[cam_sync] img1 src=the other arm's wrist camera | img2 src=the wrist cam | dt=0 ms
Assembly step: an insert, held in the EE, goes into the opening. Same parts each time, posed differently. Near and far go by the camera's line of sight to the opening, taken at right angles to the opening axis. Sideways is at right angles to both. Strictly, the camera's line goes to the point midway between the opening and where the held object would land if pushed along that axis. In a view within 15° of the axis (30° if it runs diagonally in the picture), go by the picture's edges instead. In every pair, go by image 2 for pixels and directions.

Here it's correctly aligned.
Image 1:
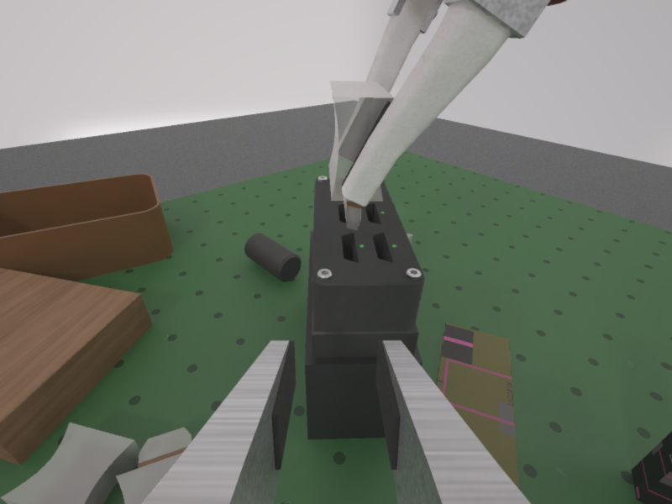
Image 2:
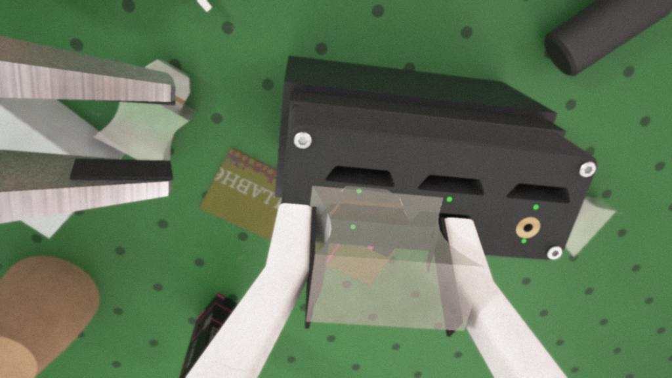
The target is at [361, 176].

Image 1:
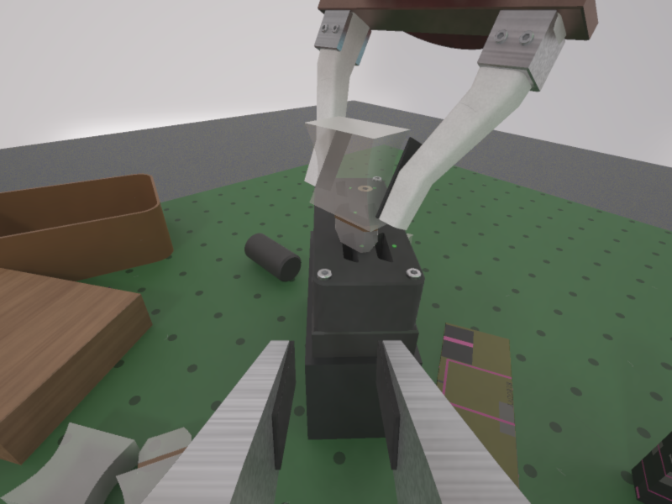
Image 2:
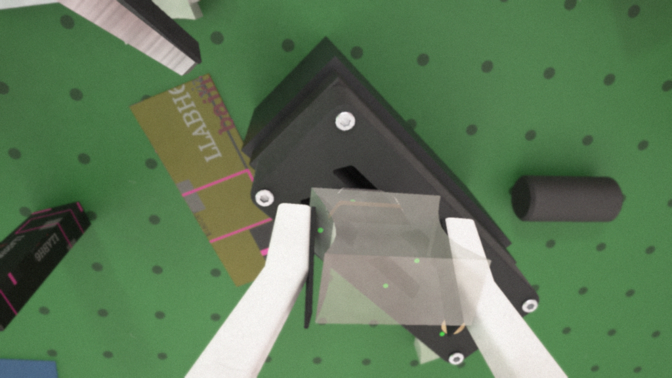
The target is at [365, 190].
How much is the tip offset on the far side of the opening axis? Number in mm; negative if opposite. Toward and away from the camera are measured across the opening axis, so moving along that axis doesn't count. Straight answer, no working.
1
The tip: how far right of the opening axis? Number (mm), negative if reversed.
-2
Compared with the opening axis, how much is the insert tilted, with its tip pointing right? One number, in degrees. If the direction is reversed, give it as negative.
-3.0
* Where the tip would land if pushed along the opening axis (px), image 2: [361, 193]
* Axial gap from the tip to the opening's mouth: 1 mm

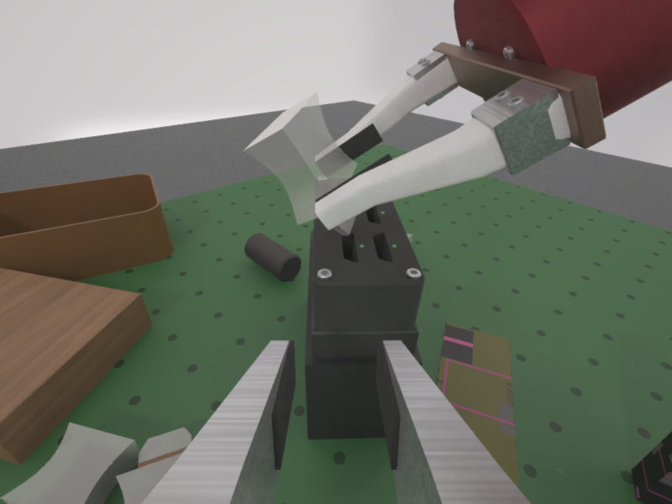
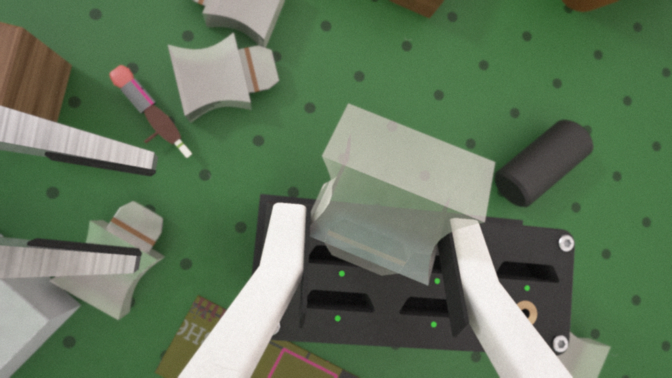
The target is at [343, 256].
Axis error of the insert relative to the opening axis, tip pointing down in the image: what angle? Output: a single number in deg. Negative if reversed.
31.3
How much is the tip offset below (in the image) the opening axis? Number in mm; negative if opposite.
0
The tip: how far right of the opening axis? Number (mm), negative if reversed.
4
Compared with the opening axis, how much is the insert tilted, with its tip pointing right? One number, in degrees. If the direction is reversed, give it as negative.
-4.1
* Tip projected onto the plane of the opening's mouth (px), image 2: [353, 257]
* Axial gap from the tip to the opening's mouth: 10 mm

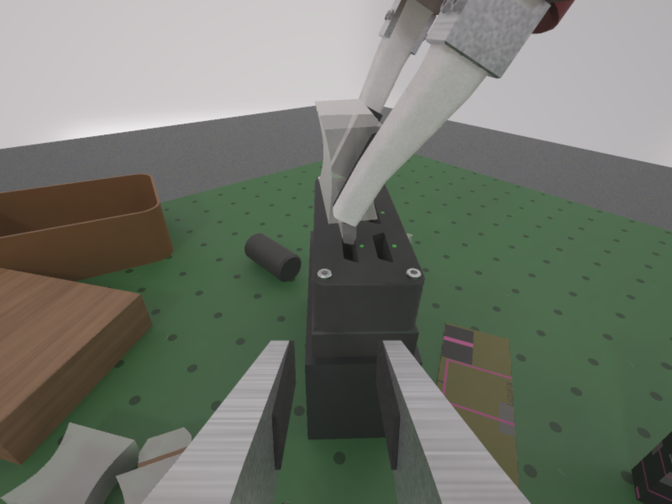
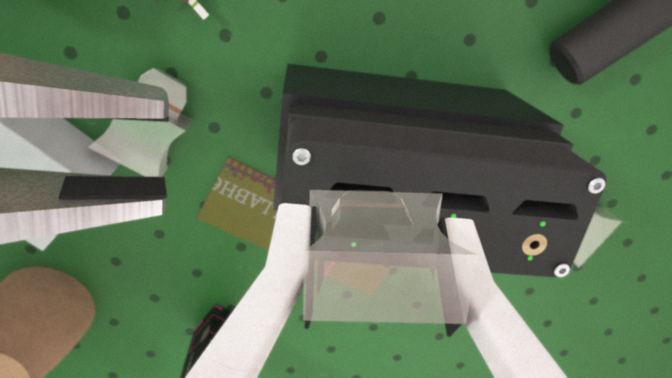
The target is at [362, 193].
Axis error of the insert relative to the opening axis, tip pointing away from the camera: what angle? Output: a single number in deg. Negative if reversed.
3.9
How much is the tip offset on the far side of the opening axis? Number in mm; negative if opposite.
-1
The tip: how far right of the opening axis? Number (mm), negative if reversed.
2
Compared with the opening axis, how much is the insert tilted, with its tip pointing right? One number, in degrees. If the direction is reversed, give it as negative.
1.7
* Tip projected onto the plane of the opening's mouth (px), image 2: [366, 188]
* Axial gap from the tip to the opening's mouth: 7 mm

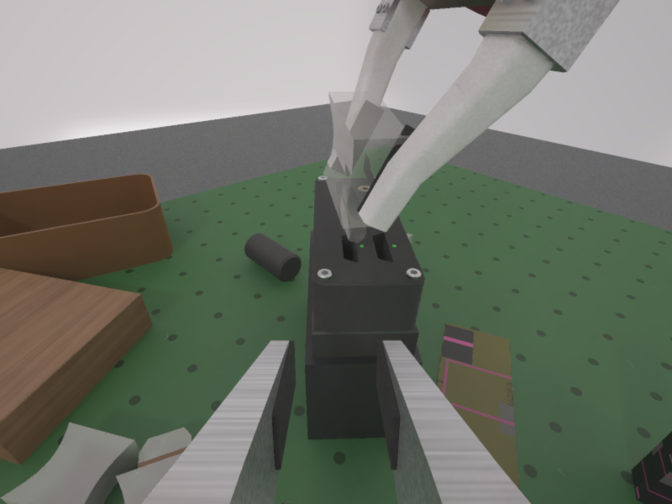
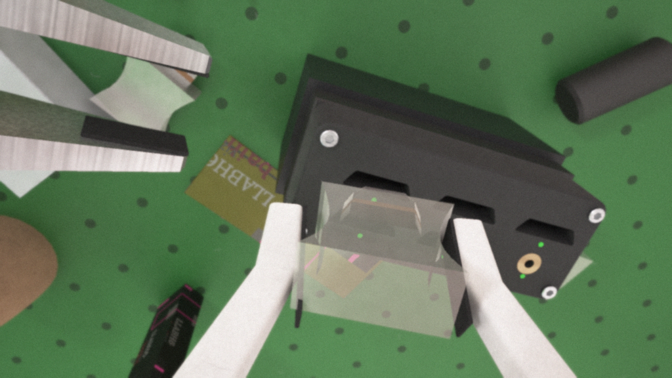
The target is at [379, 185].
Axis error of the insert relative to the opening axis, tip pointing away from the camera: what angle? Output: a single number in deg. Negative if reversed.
4.8
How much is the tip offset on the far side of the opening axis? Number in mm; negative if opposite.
0
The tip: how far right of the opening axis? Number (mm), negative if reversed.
0
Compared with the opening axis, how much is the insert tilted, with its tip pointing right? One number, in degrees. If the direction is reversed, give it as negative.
10.3
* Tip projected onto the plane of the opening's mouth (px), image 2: [379, 184]
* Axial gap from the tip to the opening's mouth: 9 mm

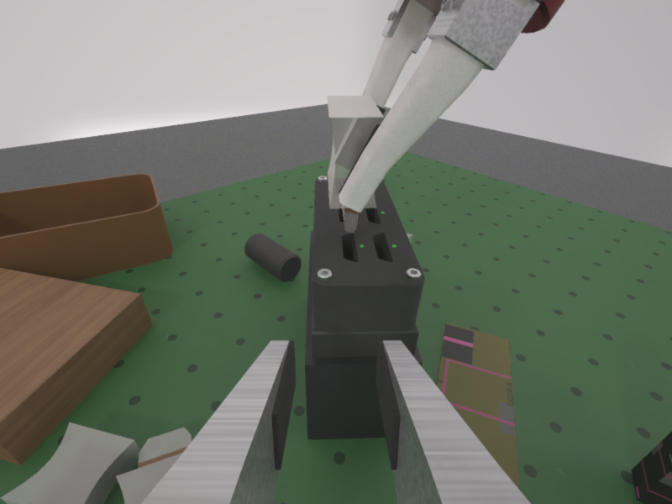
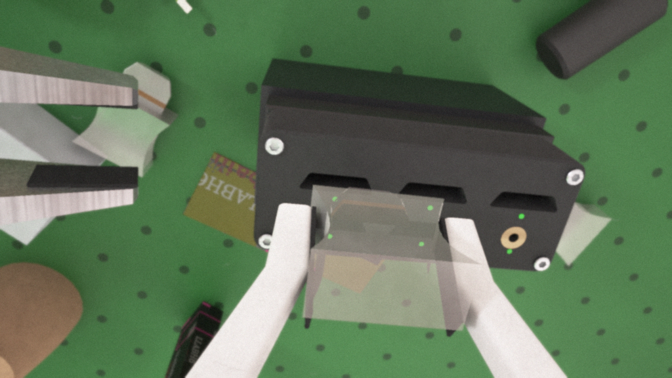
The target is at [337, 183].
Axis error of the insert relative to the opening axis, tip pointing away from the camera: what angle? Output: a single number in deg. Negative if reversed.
1.5
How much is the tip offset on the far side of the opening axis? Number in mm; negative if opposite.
4
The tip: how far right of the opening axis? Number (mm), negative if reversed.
10
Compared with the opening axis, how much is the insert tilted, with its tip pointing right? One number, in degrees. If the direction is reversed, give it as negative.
1.0
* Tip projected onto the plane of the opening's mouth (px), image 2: [366, 186]
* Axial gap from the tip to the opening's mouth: 7 mm
